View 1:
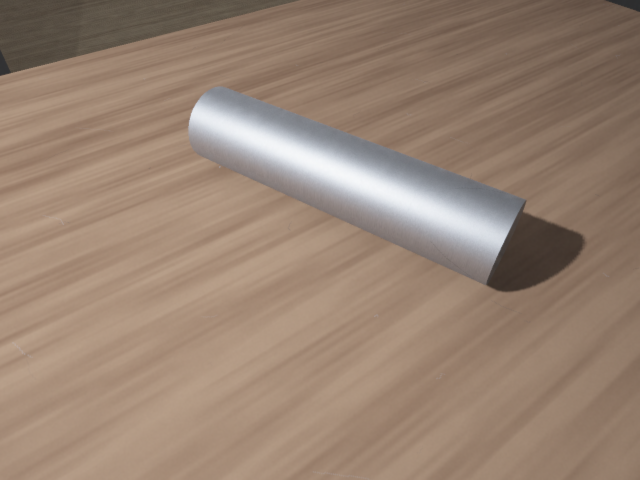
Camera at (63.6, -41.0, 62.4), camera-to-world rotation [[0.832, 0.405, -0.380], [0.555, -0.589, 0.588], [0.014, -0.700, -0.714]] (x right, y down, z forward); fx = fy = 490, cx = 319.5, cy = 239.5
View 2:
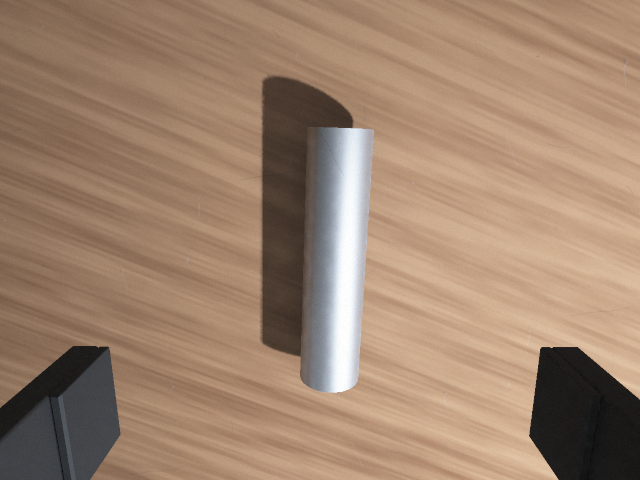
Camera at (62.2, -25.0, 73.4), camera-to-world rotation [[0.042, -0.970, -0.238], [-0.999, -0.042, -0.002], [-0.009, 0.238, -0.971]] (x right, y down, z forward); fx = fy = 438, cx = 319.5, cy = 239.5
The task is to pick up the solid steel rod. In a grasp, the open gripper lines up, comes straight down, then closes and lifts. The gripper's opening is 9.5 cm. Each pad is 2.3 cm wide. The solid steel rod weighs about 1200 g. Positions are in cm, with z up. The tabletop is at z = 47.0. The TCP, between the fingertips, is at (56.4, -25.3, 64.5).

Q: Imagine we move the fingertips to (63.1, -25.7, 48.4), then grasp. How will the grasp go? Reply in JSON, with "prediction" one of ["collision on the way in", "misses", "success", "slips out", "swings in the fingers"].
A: {"prediction": "swings in the fingers"}

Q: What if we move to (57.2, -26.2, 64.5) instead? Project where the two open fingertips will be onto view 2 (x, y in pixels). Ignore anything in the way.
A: (158, 364) and (583, 365)

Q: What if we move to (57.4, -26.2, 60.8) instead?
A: (201, 295) and (513, 296)

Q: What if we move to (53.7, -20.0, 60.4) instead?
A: (22, 385) and (305, 386)

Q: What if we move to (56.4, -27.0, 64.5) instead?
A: (191, 395) and (608, 396)

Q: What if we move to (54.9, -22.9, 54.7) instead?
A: (166, 294) and (375, 294)
